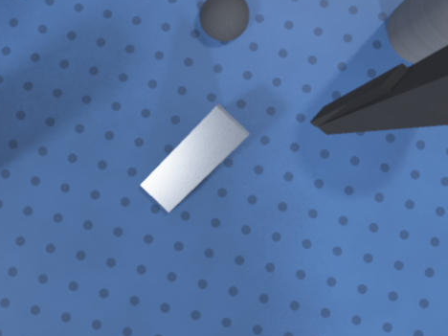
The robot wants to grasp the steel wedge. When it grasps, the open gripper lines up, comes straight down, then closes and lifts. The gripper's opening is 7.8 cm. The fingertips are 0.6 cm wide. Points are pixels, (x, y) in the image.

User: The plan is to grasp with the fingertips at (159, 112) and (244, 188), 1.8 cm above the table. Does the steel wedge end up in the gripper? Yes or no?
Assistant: Yes
